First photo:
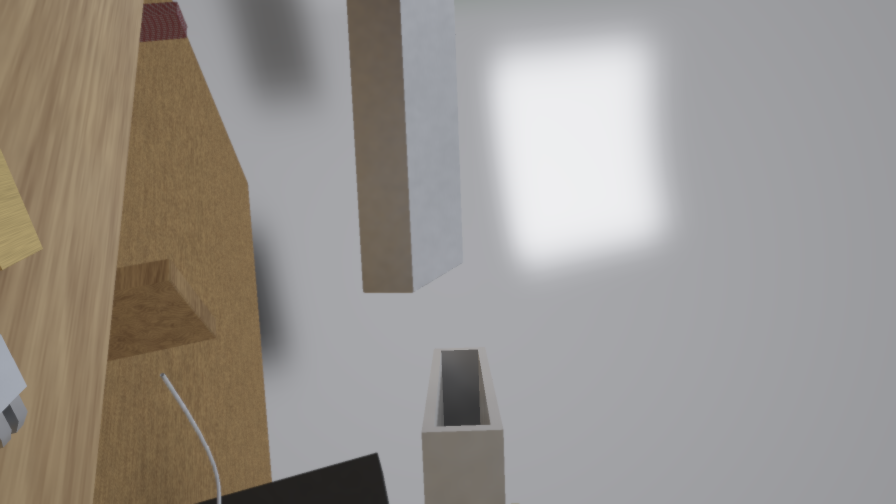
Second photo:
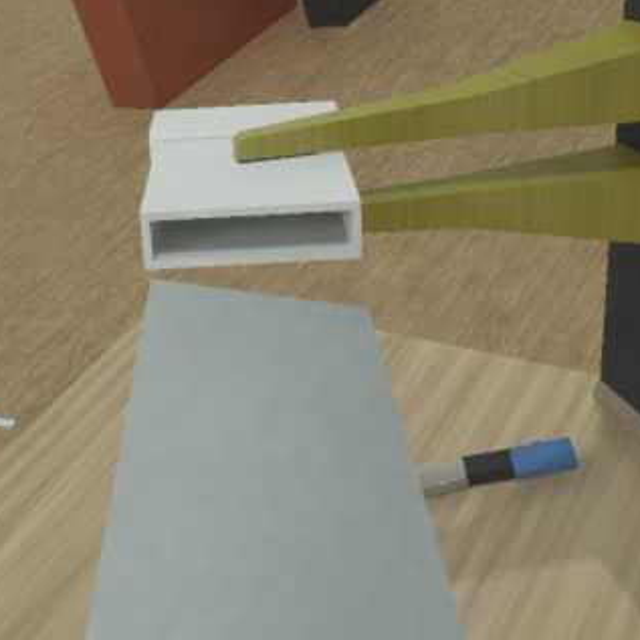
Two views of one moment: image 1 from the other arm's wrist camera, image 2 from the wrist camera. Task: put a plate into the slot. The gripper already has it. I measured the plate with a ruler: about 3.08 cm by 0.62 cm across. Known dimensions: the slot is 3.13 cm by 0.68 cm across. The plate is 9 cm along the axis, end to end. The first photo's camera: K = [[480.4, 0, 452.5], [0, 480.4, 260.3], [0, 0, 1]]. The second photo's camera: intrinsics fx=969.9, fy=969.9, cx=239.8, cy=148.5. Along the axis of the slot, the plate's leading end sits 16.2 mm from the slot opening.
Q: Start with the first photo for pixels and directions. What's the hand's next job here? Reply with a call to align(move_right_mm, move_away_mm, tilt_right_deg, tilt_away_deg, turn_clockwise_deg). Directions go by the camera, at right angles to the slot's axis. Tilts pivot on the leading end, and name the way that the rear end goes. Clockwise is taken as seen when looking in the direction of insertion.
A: align(5.0, 0.0, 0, 0, -12)
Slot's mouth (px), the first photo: (460, 379)
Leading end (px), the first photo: (423, 275)
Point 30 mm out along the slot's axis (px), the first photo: (453, 179)
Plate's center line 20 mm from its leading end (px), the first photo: (417, 137)
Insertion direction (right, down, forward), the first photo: [0.04, 0.99, 0.10]
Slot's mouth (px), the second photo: (251, 235)
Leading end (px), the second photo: (256, 312)
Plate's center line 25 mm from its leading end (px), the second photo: (262, 411)
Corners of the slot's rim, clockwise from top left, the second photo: (149, 220), (351, 209), (352, 250), (152, 261)
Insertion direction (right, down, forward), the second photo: [-0.01, -0.30, 0.95]
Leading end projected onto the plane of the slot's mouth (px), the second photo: (254, 264)
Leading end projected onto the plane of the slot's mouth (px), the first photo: (427, 381)
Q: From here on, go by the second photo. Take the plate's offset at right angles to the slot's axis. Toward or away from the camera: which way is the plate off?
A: Away from the camera
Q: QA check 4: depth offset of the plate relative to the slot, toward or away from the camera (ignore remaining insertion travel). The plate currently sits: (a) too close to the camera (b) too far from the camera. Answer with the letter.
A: b
